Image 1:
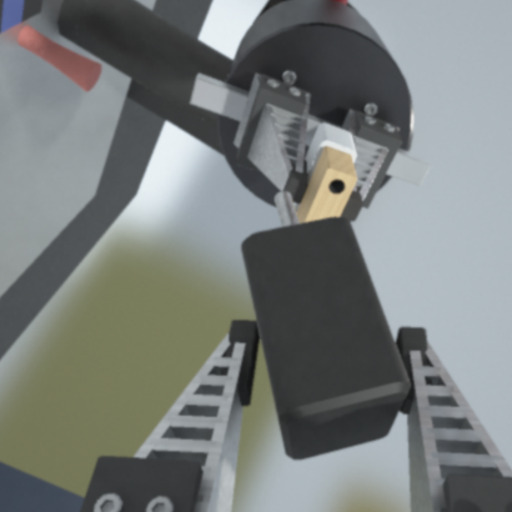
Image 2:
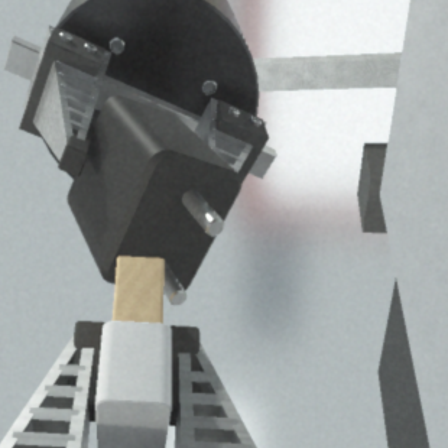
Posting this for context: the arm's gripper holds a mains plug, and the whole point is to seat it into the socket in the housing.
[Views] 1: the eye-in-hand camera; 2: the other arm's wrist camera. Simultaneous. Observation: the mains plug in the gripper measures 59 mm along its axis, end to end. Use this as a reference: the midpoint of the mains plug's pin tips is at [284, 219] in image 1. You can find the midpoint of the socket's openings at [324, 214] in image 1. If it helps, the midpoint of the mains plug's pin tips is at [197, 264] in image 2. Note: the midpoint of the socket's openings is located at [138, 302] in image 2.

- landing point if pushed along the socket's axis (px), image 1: [284, 199]
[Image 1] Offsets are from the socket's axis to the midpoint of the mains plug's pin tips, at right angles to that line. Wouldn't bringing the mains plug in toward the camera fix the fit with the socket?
No
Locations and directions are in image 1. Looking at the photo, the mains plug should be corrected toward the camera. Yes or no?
No
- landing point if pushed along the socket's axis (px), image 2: [198, 304]
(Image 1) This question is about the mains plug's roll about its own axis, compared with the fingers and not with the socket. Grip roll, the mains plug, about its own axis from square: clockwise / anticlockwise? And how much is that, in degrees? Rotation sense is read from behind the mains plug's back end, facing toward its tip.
0°
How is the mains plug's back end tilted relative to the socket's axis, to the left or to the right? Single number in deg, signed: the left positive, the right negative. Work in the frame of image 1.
-12
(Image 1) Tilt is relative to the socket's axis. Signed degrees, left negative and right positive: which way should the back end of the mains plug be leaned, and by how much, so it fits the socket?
-12°
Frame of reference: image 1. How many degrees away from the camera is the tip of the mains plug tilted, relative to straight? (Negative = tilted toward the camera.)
-22°
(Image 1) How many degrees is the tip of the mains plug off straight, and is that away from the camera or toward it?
22°, toward the camera
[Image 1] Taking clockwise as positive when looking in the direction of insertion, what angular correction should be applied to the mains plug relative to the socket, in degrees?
25°
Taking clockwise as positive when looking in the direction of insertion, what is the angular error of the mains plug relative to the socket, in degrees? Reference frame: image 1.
-25°
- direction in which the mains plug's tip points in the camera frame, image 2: [0.29, 0.54, -0.79]
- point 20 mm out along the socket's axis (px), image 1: [328, 251]
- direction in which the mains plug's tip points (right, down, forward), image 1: [-0.24, -0.82, 0.52]
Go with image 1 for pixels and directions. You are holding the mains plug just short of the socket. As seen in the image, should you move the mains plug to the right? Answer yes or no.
Yes
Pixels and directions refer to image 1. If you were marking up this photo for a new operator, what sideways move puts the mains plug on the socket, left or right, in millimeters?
Right, 11.4 mm
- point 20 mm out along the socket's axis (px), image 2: [142, 234]
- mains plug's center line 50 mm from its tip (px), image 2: [131, 173]
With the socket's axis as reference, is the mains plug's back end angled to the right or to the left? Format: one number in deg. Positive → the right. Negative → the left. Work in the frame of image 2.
-20
